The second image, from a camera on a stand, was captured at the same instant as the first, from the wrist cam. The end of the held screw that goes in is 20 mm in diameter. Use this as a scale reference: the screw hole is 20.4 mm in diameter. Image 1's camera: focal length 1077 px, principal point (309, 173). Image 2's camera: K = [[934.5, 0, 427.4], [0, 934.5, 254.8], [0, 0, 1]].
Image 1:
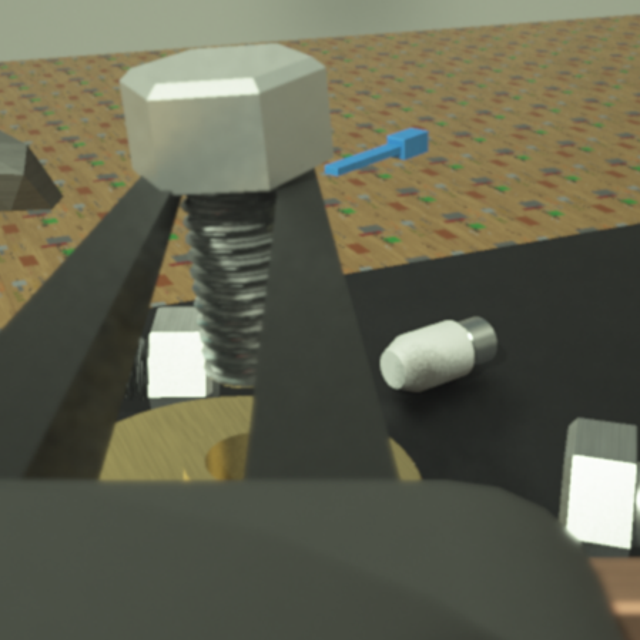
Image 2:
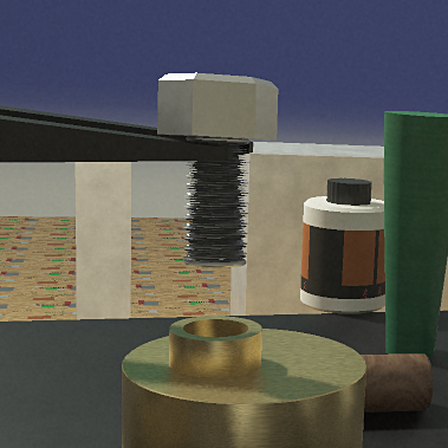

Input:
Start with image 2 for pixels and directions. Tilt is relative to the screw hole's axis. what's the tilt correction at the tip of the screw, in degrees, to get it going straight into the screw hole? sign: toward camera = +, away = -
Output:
-5.4°
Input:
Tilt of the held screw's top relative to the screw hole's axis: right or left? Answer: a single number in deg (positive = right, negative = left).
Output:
0.2
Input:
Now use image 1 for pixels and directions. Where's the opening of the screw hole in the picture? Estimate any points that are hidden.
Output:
(257, 458)
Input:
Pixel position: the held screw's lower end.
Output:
(255, 363)
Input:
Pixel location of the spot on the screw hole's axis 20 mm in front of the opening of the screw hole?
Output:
(256, 364)
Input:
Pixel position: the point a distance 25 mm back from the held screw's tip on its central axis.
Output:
(240, 238)
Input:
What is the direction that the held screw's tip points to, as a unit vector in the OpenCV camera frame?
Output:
[0.09, 0.95, 0.31]
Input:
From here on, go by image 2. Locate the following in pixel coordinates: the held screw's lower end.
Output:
(215, 263)
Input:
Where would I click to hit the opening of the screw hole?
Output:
(216, 327)
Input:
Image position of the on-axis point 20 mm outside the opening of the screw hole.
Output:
(217, 266)
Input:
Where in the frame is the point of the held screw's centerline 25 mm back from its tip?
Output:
(217, 183)
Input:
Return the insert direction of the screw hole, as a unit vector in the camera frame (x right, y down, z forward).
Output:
[-0.06, 0.98, 0.19]
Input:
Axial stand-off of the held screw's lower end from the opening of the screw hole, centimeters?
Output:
2.06 cm
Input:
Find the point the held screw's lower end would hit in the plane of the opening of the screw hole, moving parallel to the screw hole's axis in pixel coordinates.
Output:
(213, 327)
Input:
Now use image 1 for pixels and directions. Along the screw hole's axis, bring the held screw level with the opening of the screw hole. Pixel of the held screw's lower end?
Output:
(257, 461)
